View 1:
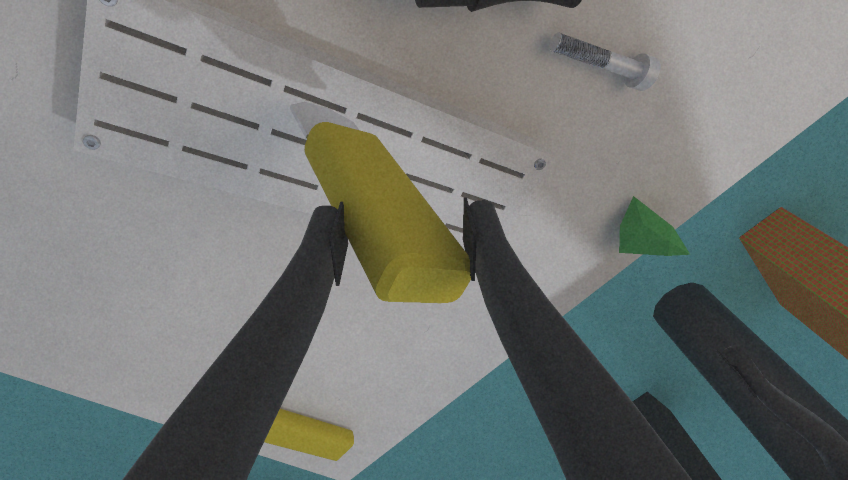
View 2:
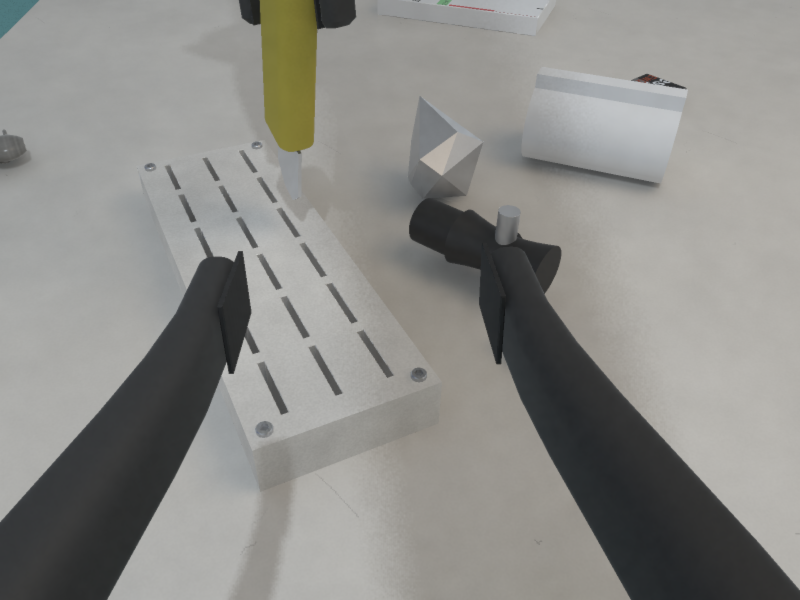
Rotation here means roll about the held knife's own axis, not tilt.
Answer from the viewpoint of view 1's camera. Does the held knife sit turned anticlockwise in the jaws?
No

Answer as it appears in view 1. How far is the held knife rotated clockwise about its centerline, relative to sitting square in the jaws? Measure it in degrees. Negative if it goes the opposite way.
28

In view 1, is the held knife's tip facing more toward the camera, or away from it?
Away

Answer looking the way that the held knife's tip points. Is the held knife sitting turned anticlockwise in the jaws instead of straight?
No
